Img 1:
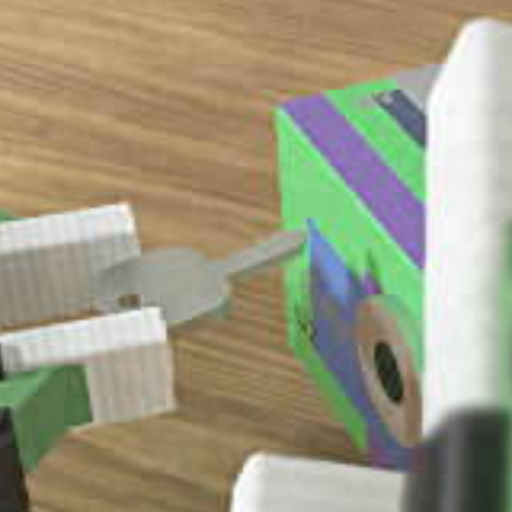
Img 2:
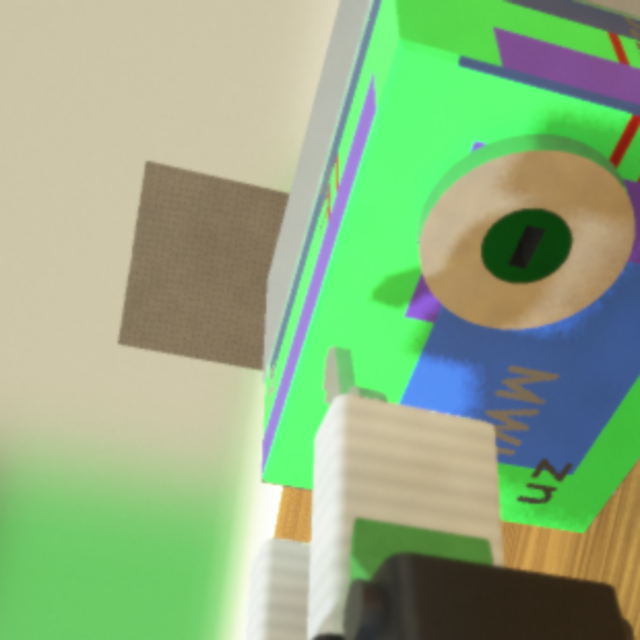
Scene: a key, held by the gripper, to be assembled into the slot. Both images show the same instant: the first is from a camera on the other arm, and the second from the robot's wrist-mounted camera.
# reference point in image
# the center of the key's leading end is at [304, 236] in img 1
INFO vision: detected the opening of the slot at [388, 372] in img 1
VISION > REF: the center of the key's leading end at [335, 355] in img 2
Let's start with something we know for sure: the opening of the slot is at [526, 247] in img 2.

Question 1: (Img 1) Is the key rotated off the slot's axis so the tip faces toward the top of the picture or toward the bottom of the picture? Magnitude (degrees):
7° up
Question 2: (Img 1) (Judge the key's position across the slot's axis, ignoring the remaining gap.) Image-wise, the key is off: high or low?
High
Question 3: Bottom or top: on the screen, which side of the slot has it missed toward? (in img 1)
top
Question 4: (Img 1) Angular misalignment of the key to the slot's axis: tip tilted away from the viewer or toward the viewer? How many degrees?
9° away
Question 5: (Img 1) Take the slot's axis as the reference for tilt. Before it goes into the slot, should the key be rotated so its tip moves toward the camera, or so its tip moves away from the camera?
It should be rotated so its tip moves toward the camera.
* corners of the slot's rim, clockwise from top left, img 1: [380, 356], [396, 377], [396, 389], [380, 368]
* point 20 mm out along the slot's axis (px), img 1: [287, 404]
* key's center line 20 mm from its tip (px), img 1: [209, 275]
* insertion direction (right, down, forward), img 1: [0.88, -0.27, 0.38]
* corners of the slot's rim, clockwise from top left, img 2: [526, 224], [545, 229], [525, 268], [507, 264]
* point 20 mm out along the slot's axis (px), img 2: [548, 348]
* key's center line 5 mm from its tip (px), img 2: [337, 375]
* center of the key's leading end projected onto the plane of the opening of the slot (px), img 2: [334, 315]
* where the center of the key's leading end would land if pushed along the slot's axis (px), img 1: [346, 225]
